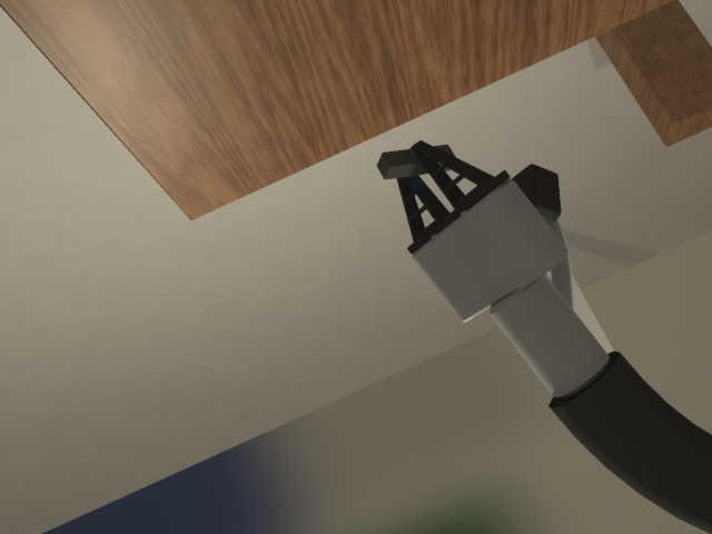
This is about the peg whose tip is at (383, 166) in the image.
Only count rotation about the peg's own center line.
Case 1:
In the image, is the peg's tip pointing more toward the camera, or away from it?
toward

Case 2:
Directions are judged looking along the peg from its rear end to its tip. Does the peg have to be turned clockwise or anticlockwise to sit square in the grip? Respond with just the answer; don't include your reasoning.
anticlockwise
